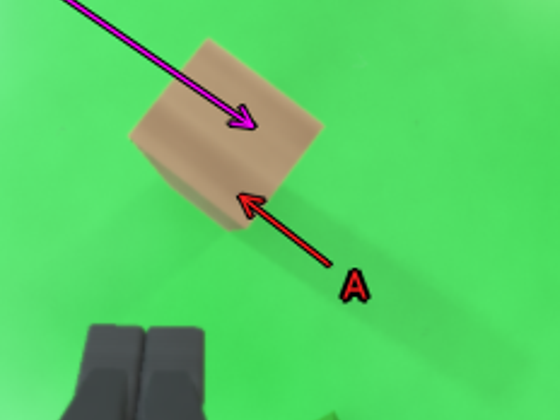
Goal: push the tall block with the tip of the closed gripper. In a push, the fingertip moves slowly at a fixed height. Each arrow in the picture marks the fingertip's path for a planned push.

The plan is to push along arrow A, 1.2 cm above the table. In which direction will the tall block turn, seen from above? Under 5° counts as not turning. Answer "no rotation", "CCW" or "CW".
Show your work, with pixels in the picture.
The push goes from (328, 264) to (241, 196).
In the picture, it goes mostly left.
The center of mass is at (220, 166). Projected to the push's height, it's at (218, 180).
The push's line passes through the center of mass.
Pushing left, through the center of mass, slides it with almost no turn.
Answer: no rotation
